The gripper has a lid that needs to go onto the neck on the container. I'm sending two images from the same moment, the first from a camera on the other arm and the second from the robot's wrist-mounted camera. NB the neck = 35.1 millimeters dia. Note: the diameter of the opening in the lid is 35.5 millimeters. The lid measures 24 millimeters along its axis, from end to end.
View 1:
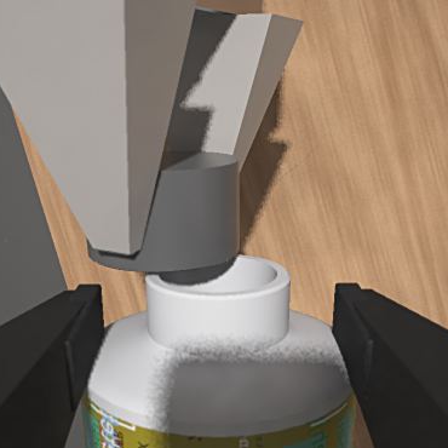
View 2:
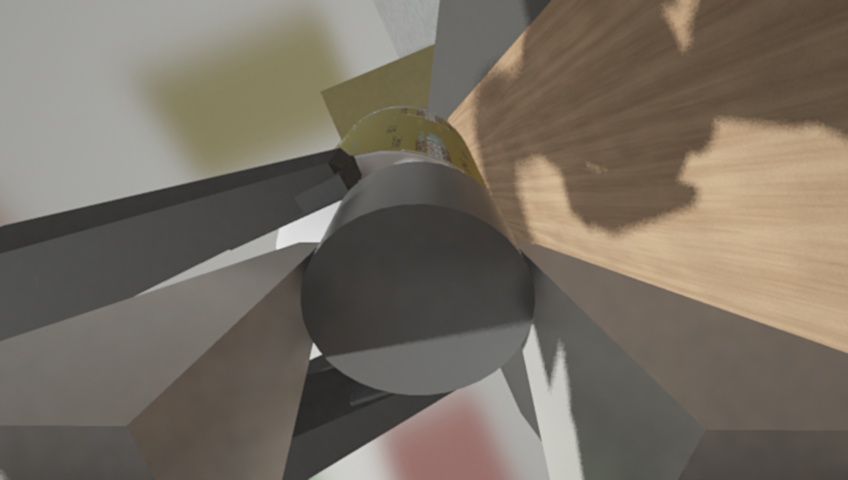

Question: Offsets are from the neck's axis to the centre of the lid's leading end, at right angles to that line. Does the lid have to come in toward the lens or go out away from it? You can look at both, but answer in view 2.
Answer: out
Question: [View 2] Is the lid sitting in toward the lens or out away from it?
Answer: in
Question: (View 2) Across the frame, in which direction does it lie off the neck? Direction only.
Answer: right
